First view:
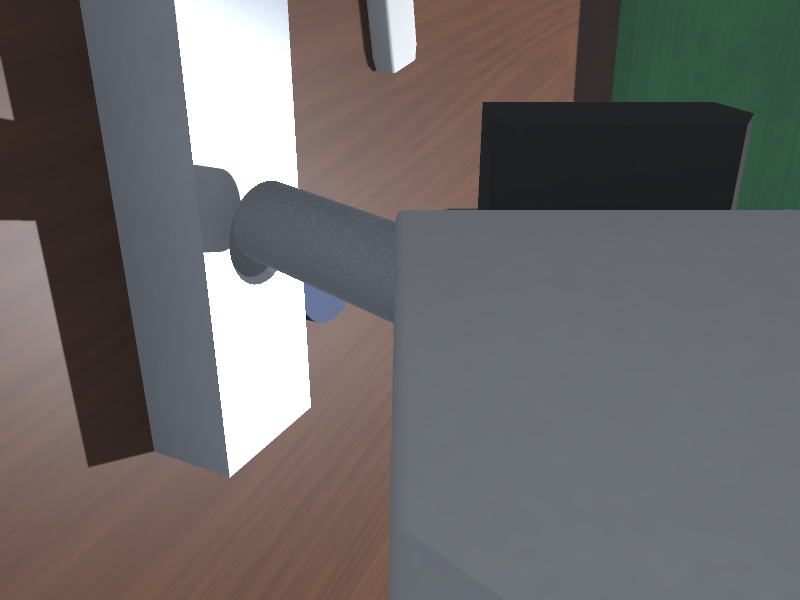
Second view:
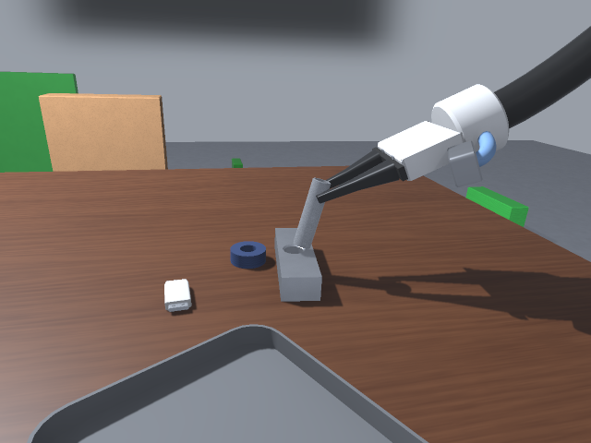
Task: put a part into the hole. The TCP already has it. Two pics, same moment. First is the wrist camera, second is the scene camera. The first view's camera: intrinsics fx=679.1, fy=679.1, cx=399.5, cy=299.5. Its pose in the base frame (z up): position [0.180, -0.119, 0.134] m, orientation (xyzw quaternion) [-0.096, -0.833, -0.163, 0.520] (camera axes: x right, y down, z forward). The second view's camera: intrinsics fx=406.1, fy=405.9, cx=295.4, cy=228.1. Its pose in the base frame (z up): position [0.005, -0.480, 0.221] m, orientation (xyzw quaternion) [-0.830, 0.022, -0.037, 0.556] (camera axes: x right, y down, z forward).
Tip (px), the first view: (267, 221)
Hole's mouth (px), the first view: (261, 236)
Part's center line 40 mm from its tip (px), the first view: (390, 270)
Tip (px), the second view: (301, 244)
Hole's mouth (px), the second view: (293, 248)
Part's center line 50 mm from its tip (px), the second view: (315, 202)
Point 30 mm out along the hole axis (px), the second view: (294, 224)
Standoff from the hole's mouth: 0.8 cm
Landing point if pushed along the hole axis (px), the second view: (301, 251)
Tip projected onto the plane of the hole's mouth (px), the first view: (239, 216)
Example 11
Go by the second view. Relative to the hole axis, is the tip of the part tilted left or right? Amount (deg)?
Left, 14°
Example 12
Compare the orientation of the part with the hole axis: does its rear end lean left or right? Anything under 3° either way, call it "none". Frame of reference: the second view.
Right
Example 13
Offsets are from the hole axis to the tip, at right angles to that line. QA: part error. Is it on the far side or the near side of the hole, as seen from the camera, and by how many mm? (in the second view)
Near side, 6 mm
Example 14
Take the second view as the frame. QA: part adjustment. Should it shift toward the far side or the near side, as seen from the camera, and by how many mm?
Far side, 6 mm
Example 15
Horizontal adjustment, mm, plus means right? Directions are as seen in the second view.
-9 mm
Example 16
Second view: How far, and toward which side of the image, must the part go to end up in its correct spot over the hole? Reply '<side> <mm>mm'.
left 9mm
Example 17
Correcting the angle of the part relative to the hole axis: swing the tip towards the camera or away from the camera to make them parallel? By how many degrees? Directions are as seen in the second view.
Away, 6°
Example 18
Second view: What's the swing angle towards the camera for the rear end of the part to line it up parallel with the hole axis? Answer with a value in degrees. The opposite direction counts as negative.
+6
